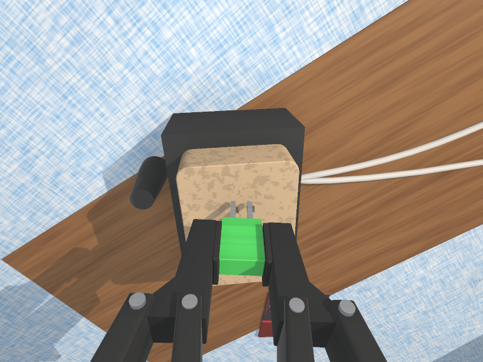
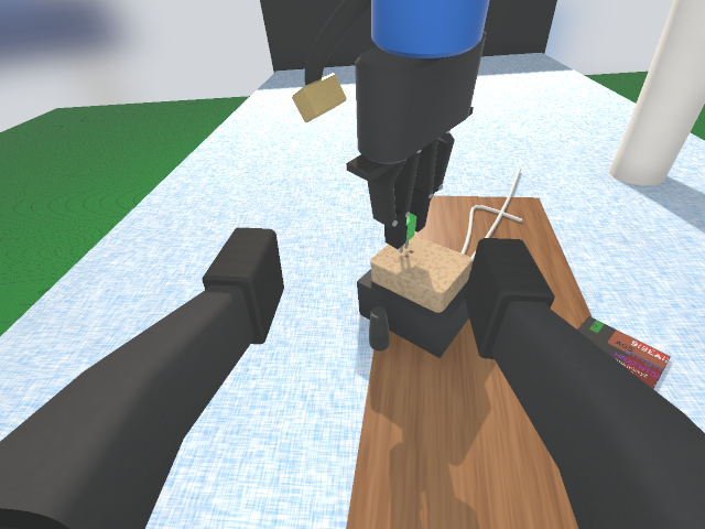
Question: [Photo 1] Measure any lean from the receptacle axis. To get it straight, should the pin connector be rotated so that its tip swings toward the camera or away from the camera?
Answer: Away from the camera

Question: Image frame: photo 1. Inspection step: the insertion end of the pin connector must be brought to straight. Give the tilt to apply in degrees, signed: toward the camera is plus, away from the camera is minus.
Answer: -6.3°

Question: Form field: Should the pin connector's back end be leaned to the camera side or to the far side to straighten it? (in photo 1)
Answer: The back end should be leaned 6.3° to the camera side.

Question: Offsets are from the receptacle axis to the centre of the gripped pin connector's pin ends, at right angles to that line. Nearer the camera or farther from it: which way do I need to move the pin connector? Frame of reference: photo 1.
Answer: Farther from it.

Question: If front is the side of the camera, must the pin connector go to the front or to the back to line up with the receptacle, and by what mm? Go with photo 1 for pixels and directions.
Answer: To the back, 5.9 mm.

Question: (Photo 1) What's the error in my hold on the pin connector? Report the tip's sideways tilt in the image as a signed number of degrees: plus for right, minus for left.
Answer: 5.7°

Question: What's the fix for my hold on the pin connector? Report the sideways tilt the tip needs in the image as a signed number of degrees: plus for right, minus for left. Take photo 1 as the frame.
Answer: -5.7°

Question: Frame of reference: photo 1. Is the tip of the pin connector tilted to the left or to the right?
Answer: The tip is tilted to the right.
